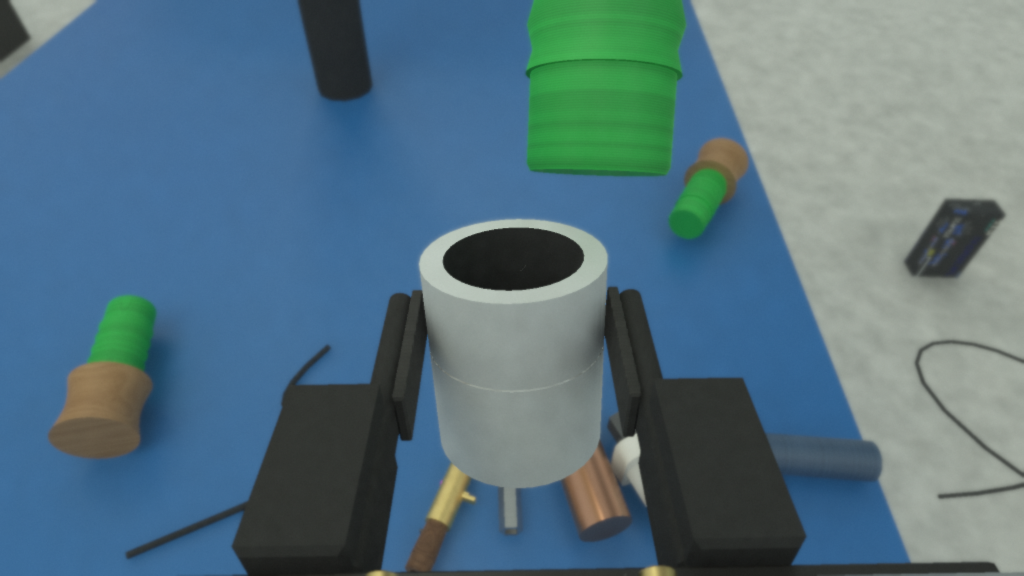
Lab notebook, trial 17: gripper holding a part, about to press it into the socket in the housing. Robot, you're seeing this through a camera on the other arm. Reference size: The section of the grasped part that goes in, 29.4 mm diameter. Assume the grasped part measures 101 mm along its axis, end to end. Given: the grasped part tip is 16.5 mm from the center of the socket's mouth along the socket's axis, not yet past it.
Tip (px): (597,173)
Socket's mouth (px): (513,255)
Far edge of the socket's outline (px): (516,227)
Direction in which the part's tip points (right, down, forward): [-0.04, 0.99, 0.14]
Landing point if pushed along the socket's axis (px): (595,245)
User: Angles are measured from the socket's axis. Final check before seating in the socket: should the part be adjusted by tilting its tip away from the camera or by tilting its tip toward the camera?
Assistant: It should be adjusted by tilting its tip 21° away from the camera.
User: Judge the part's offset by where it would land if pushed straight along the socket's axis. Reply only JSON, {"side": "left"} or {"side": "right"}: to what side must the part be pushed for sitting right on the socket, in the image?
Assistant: {"side": "left"}
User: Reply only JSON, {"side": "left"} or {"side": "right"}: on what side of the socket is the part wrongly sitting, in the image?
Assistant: {"side": "right"}
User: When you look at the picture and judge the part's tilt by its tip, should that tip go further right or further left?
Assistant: The tip should go further right.
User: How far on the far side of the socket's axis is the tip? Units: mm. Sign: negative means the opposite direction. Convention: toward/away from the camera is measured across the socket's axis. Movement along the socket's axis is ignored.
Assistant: 5
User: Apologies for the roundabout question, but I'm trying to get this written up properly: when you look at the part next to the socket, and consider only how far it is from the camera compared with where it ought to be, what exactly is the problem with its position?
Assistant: It's too far from the camera
